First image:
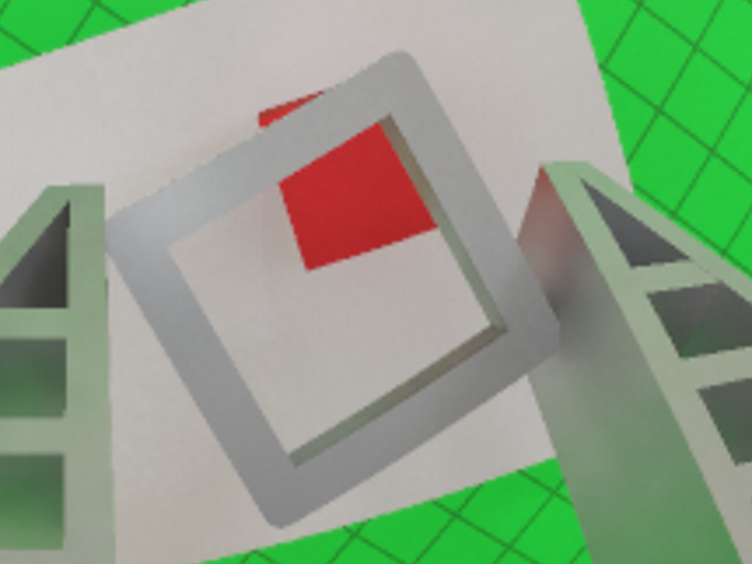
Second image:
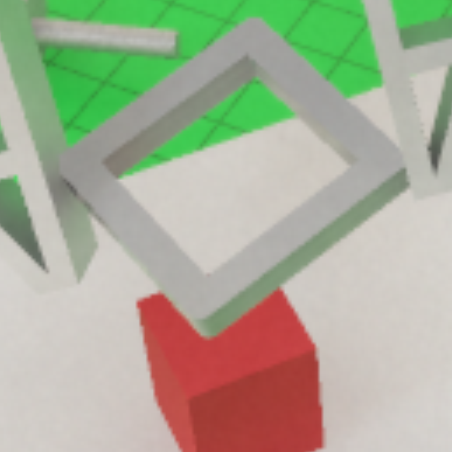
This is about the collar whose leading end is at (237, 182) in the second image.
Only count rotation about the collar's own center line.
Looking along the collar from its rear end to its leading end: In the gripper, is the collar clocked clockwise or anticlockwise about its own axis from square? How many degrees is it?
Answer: 28° anticlockwise
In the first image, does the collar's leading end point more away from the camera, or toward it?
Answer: Away
